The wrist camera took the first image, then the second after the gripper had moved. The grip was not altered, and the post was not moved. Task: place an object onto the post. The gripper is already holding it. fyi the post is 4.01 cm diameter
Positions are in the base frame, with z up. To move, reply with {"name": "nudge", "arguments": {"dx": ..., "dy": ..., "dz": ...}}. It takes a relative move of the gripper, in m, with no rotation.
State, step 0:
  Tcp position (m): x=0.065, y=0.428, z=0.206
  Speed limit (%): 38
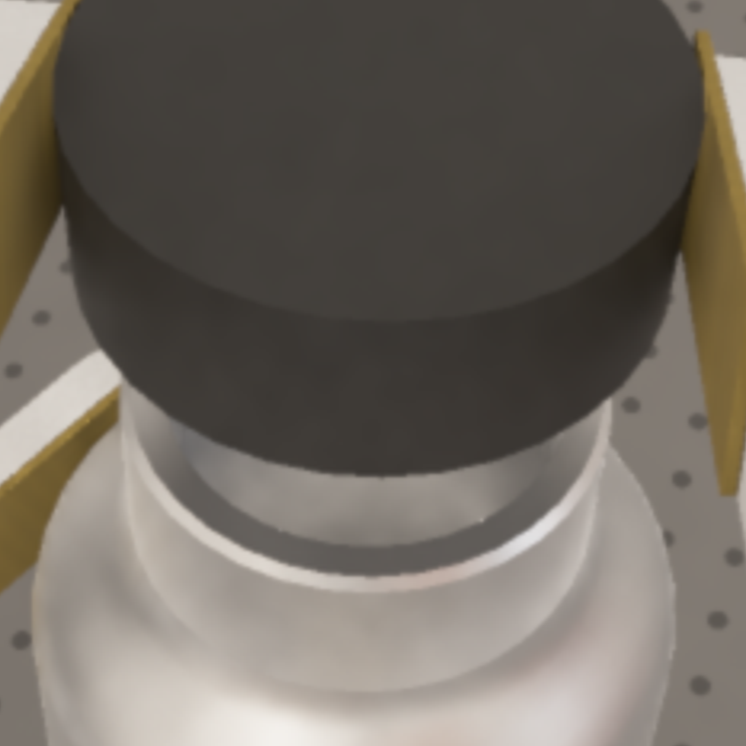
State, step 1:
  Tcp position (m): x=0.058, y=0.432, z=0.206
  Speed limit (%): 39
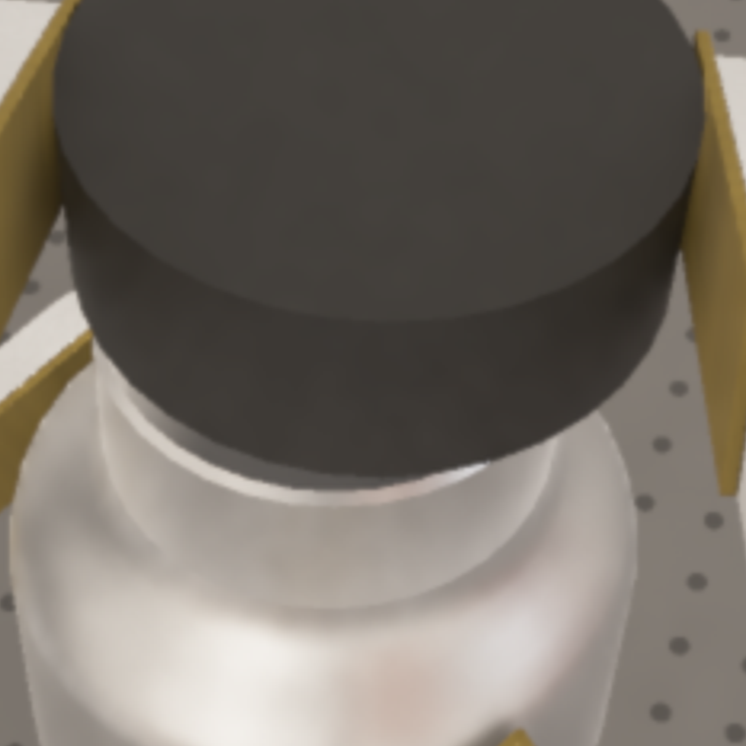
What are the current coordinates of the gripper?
x=0.058, y=0.432, z=0.206
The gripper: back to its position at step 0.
{"name": "nudge", "arguments": {"dx": 0.007, "dy": -0.004, "dz": 0.000}}
